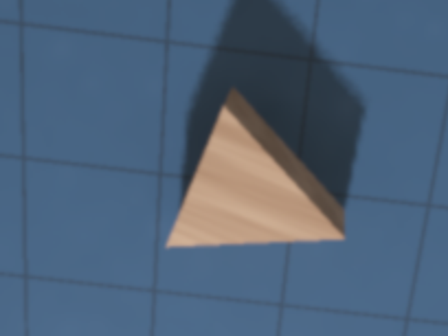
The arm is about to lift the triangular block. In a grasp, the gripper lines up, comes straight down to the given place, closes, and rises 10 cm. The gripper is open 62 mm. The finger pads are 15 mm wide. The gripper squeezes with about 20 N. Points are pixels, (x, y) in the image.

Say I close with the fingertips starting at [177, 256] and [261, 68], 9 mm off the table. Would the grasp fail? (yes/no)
no
